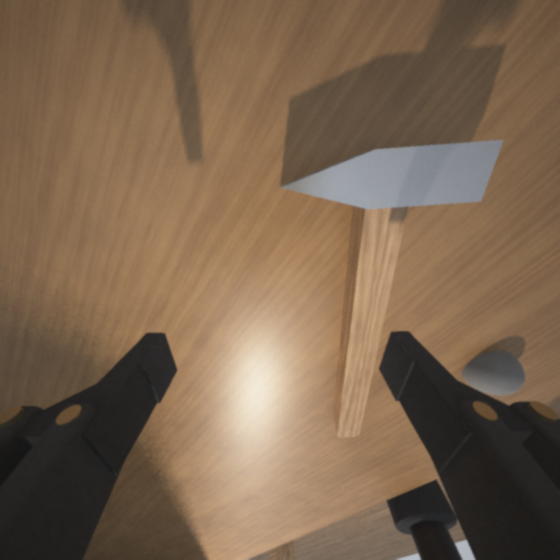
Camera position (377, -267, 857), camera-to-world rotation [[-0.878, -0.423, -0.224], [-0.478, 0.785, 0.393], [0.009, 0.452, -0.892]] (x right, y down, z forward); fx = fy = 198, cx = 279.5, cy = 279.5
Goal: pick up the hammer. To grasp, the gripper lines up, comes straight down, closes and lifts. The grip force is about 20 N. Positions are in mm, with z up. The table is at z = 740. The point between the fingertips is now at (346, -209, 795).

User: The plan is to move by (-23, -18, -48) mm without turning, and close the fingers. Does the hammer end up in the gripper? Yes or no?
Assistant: Yes
